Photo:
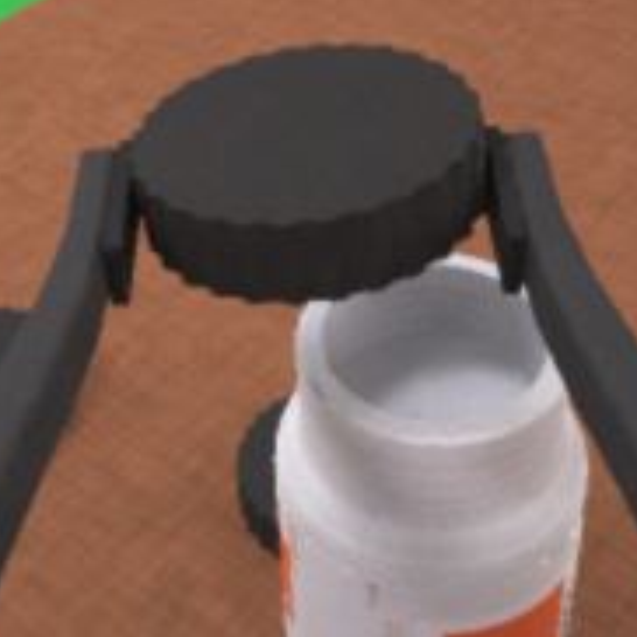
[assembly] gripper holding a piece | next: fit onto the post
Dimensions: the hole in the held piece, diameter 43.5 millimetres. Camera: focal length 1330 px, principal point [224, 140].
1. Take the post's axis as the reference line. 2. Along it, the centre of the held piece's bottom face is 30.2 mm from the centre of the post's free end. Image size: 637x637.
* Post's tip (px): [432, 336]
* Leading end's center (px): [314, 199]
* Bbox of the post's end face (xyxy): [301, 252, 567, 436]
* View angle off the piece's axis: 57 degrees
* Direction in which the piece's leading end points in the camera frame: [0.16, 0.85, 0.49]
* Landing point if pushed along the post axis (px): [319, 356]
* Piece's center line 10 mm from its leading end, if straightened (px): [311, 140]
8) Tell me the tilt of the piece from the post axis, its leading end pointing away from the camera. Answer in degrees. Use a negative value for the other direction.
-5
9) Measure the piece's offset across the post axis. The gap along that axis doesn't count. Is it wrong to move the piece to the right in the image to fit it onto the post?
No
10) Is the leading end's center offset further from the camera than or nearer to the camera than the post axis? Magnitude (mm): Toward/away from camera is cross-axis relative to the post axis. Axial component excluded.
Nearer, 4.6 mm
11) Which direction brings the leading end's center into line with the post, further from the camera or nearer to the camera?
Further
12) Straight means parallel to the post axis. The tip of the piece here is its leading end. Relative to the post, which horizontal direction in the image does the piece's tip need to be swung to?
Left
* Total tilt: 7 degrees
